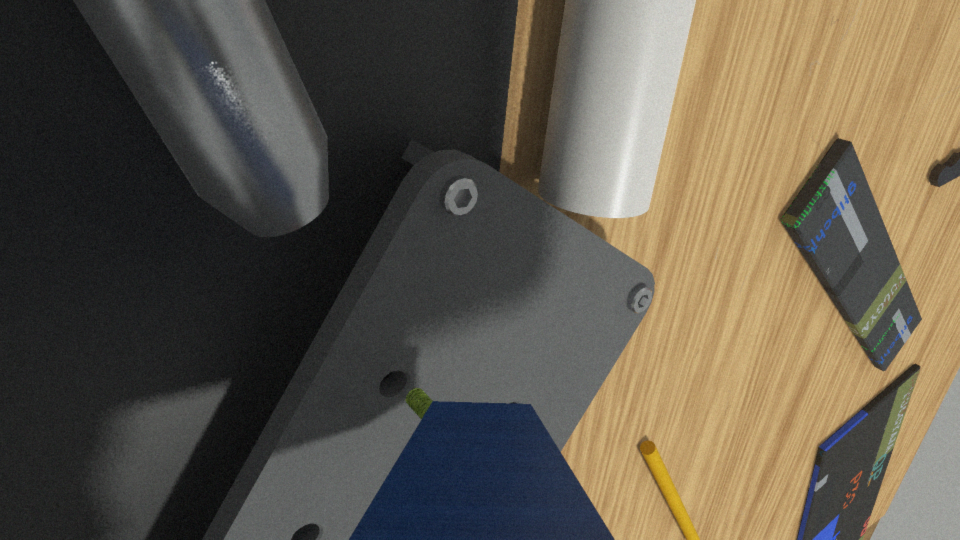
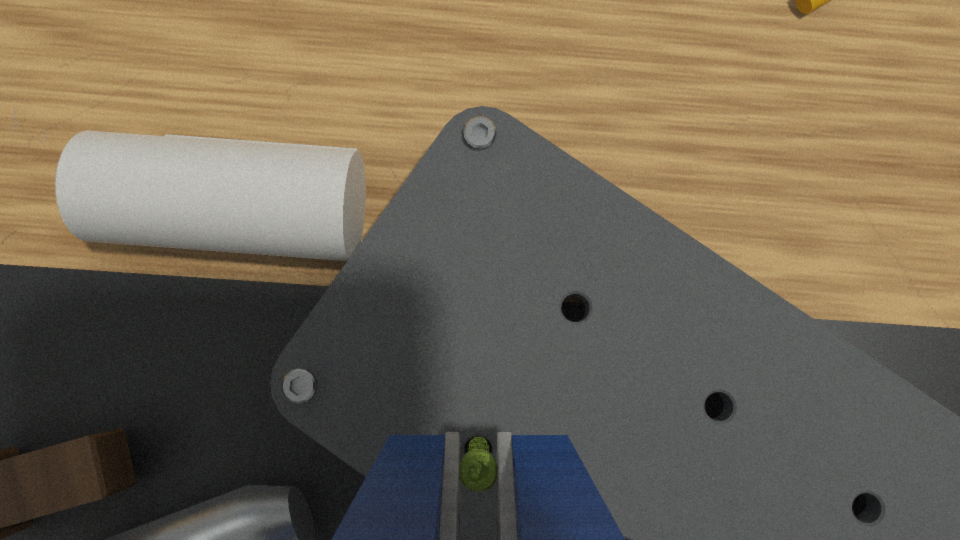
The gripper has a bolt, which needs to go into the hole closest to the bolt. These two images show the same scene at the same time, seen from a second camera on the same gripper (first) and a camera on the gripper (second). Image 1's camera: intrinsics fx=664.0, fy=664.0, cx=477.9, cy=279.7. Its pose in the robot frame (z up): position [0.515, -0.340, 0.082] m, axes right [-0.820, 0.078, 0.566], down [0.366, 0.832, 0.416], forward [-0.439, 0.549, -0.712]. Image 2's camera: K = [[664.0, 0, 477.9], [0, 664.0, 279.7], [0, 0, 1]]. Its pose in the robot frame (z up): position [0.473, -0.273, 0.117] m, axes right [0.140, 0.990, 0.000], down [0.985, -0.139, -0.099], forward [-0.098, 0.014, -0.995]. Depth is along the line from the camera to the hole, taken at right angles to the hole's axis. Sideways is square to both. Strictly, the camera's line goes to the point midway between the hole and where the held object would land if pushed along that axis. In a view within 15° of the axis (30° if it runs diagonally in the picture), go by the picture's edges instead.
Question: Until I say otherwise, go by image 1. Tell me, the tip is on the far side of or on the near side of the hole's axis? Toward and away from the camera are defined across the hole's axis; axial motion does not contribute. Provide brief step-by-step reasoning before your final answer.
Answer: Tip at [414, 396], hole at [394, 385]
Gap along the axis ≈ 3.6 mm
Pushed straight in, it lands at [402, 382]
Its miss has a component of 3.2 px to the far side
Scale that way ≈ 4.83 px/mm
Offset = 3.2 / 4.83 = 0.7 mm
So: far side
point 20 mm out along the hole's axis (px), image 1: [471, 471]
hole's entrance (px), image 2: [478, 451]
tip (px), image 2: [478, 446]
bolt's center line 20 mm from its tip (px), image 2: [478, 471]
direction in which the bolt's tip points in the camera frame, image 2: [0.00, 0.10, 1.00]
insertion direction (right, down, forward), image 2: [0.00, 0.10, 1.00]
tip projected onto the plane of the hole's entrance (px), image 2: [478, 442]
